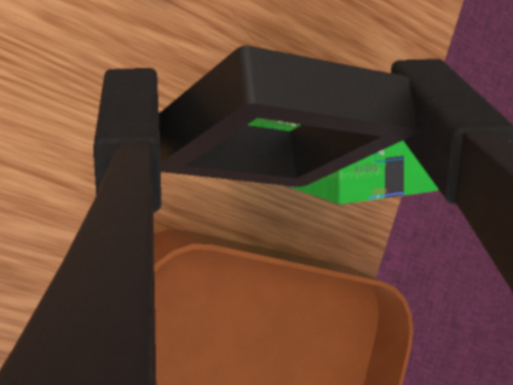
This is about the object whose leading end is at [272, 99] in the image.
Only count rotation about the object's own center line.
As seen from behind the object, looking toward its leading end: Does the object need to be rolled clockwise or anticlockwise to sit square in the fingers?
anticlockwise
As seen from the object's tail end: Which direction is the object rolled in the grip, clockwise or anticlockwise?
clockwise
